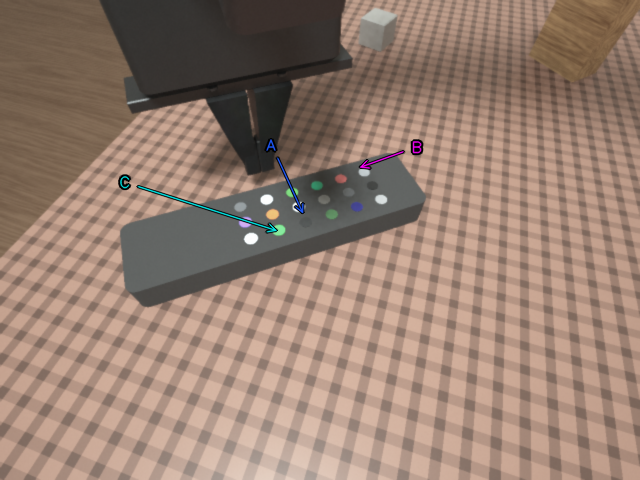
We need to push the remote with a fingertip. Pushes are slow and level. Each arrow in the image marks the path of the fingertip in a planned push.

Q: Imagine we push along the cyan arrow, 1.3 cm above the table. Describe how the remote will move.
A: It slides, and turns counterclockwise by about 10° (seen from above).
